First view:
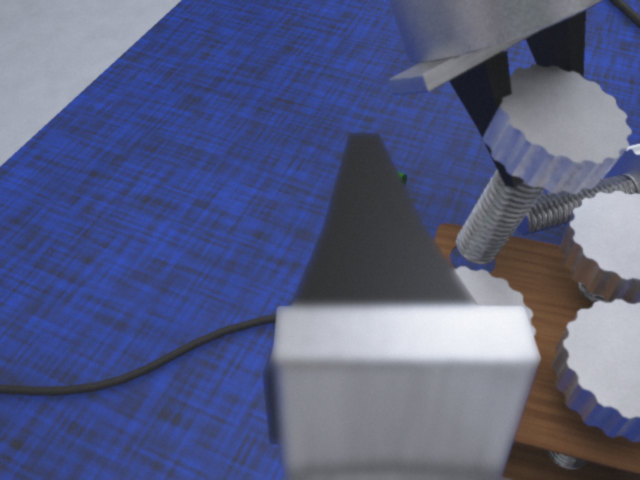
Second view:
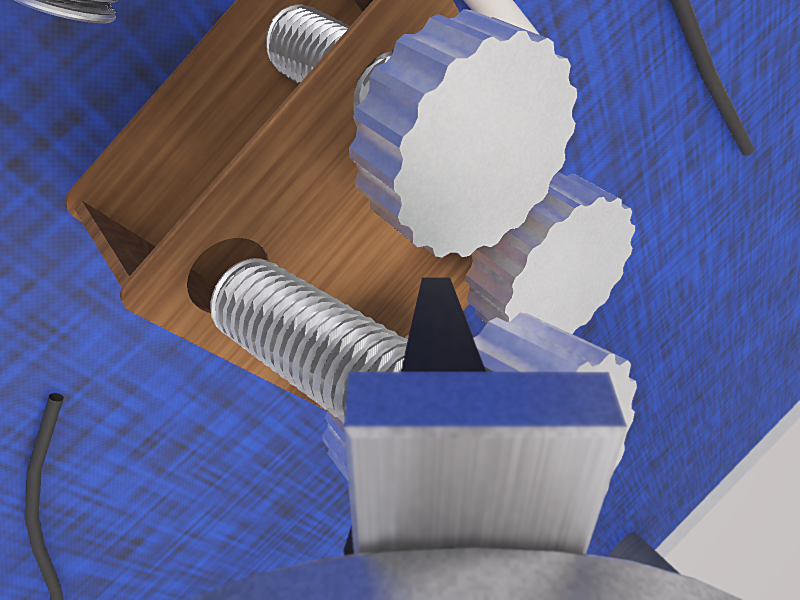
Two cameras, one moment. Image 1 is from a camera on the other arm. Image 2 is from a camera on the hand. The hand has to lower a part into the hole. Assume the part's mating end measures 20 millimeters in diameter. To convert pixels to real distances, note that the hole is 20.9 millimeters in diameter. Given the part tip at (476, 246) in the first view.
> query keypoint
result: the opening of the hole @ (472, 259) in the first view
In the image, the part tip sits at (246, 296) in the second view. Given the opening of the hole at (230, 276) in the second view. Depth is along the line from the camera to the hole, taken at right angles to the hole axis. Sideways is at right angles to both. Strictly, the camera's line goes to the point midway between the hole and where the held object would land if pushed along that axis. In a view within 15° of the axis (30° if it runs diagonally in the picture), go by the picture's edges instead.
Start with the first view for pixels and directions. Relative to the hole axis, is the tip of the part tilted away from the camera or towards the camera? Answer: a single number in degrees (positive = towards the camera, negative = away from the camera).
0

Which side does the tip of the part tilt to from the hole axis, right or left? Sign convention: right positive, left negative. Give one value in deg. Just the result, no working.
-12

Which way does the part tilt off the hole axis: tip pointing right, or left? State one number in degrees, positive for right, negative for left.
-12

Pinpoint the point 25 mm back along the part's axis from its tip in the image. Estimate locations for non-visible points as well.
(497, 213)

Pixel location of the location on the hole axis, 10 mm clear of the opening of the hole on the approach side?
(476, 245)

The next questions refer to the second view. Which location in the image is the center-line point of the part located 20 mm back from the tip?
(299, 331)

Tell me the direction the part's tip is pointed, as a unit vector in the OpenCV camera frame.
[-0.70, -0.37, 0.61]

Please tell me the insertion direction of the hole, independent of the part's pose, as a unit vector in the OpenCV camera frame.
[-0.57, -0.52, 0.64]

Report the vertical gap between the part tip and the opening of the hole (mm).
9.2

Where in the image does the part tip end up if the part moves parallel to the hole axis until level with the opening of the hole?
(230, 276)

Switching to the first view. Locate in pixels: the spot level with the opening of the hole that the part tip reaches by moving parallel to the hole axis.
(472, 259)

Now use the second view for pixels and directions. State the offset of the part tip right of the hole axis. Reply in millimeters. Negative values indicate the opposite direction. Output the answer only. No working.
0.0
